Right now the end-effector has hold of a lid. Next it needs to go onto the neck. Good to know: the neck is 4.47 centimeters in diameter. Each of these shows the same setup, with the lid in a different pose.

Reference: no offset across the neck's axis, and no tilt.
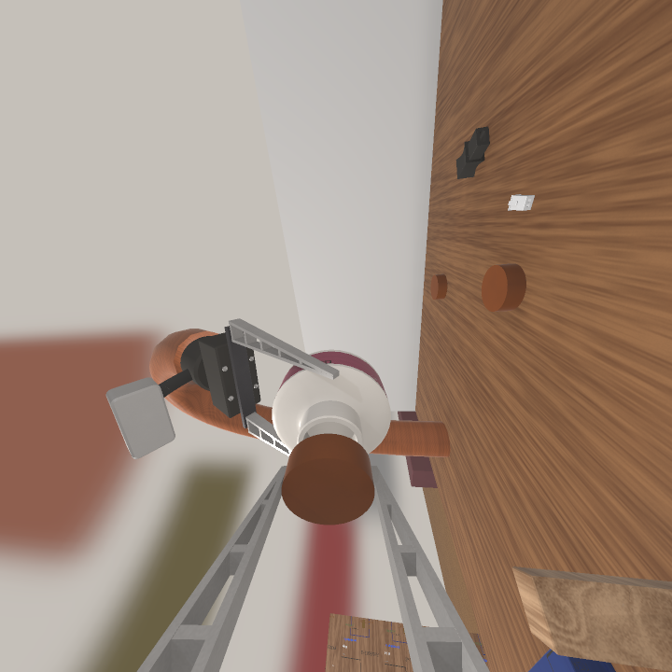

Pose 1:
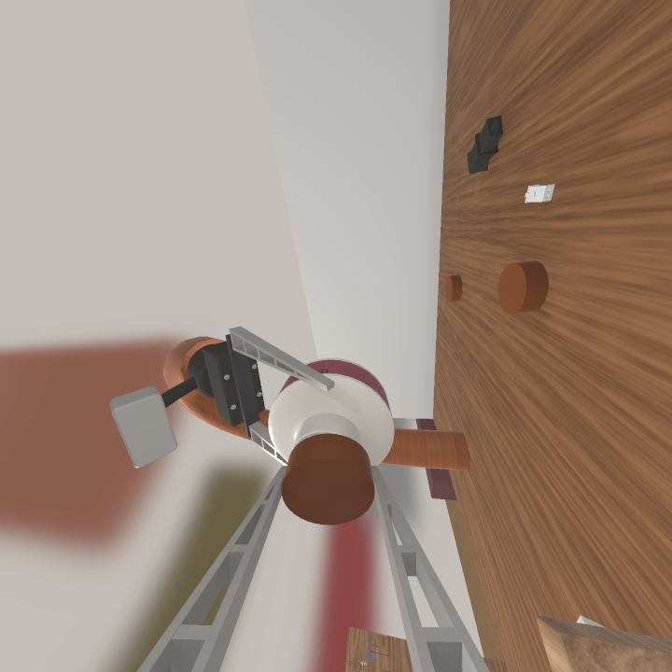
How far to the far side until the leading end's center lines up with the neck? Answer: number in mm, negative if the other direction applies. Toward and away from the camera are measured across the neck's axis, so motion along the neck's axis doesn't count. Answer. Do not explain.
+2
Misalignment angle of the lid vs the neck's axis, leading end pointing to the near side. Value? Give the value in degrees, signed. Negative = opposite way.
+1
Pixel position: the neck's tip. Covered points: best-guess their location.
(325, 460)
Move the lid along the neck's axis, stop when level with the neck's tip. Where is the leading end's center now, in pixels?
(330, 459)

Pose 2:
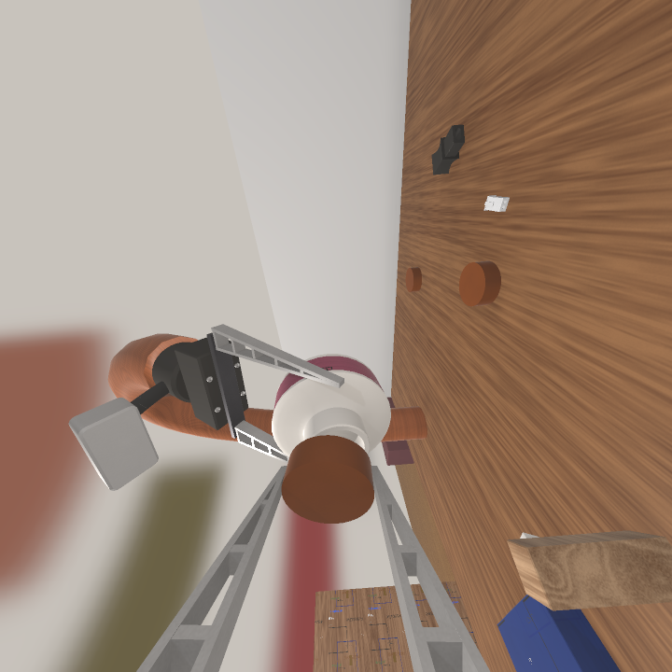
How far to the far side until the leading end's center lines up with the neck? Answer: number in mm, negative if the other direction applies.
+6
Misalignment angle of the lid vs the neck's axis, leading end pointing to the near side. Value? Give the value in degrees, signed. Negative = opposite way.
-1
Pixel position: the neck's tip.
(337, 451)
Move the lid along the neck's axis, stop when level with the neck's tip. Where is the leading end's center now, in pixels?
(327, 447)

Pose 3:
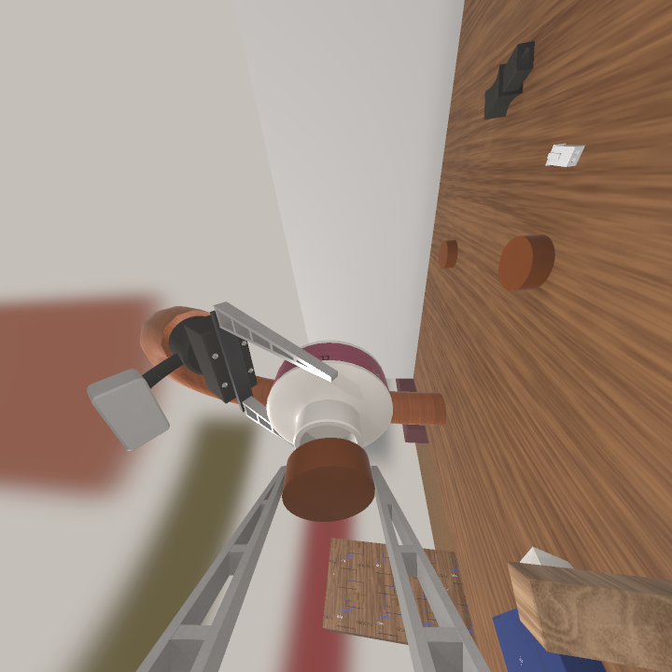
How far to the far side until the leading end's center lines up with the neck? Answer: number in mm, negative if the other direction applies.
-3
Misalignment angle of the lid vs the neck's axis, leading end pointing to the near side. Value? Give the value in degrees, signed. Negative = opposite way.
-3
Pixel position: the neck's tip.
(328, 445)
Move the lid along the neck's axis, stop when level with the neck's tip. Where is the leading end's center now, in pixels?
(328, 448)

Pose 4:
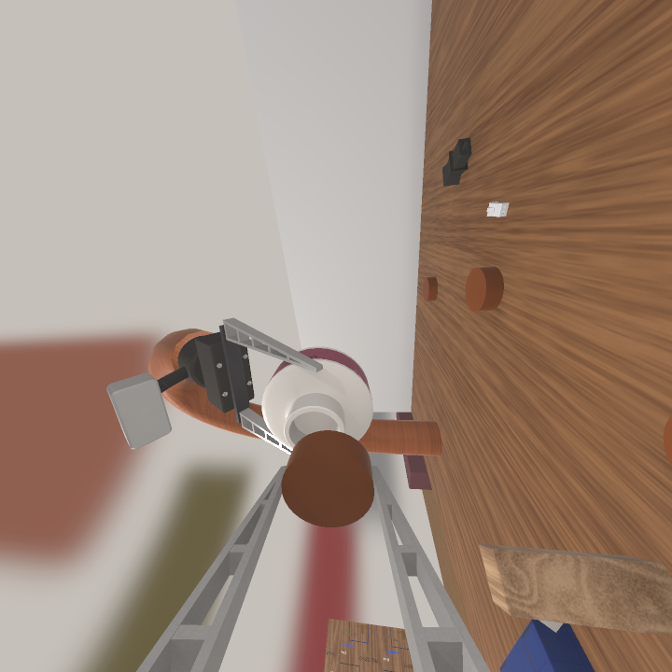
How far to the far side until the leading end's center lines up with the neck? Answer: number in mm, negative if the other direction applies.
+2
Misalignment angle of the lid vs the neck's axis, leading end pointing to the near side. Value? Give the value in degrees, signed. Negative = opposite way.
-5
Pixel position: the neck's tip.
(314, 433)
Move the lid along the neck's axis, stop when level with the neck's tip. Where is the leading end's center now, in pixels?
(331, 432)

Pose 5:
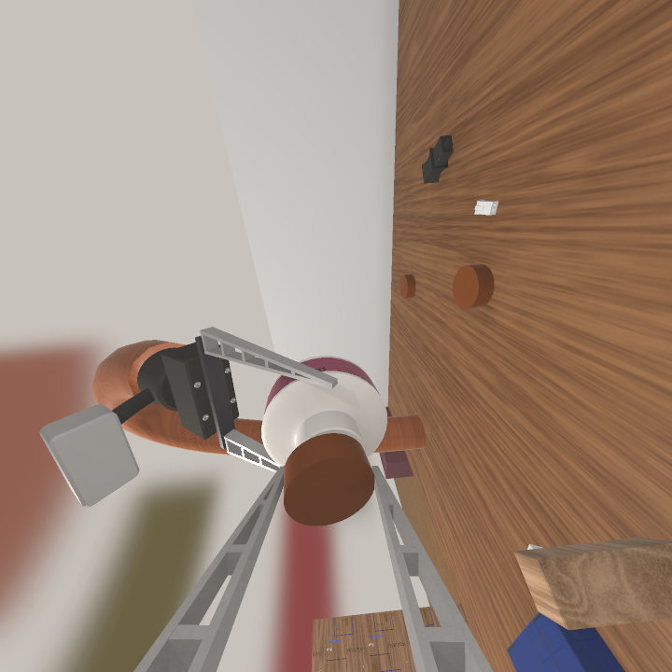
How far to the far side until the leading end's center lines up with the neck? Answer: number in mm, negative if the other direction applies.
+1
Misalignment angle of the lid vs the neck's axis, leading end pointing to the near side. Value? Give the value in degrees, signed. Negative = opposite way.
+1
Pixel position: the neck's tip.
(331, 457)
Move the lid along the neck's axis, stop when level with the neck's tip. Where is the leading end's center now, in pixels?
(325, 458)

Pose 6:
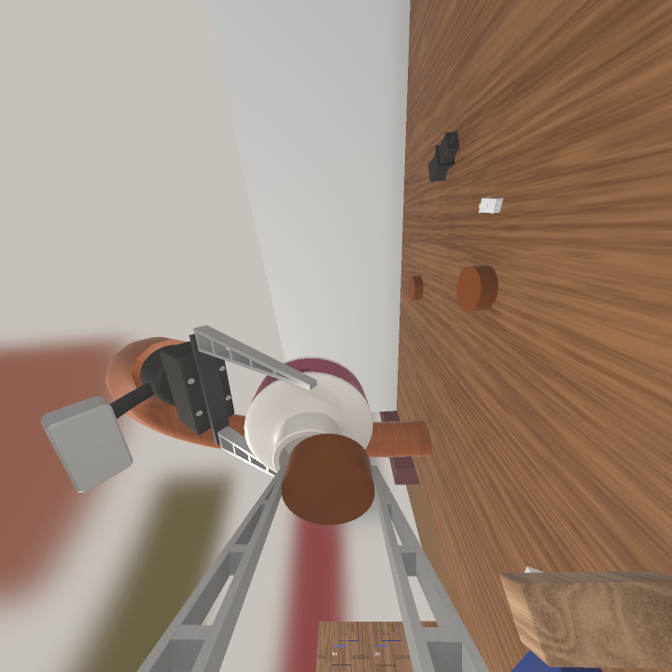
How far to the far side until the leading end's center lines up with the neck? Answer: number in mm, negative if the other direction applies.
0
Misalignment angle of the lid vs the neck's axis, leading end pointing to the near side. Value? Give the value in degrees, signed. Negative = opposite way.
+1
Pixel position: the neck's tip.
(309, 460)
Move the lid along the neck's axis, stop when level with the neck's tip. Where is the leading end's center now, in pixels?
(328, 458)

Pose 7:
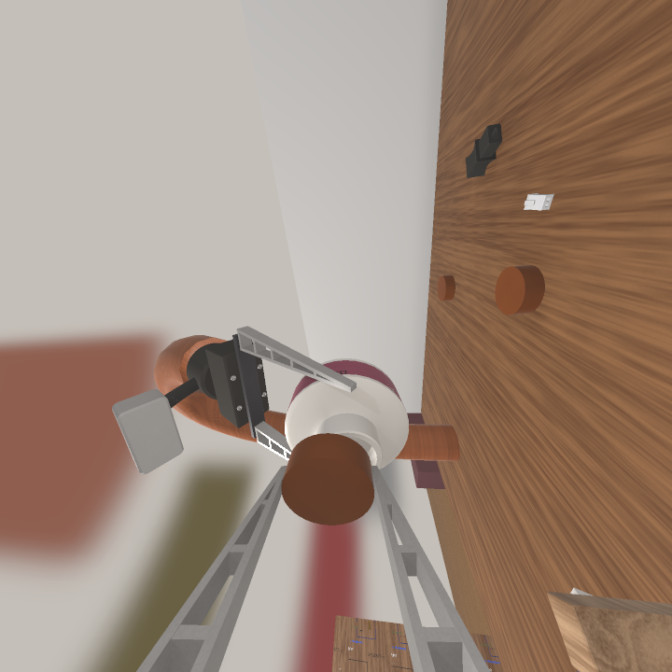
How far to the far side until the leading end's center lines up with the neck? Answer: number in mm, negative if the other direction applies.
+4
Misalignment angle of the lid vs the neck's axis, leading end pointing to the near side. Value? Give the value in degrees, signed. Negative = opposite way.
0
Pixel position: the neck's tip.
(347, 459)
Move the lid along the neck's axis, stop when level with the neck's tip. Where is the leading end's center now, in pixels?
(330, 455)
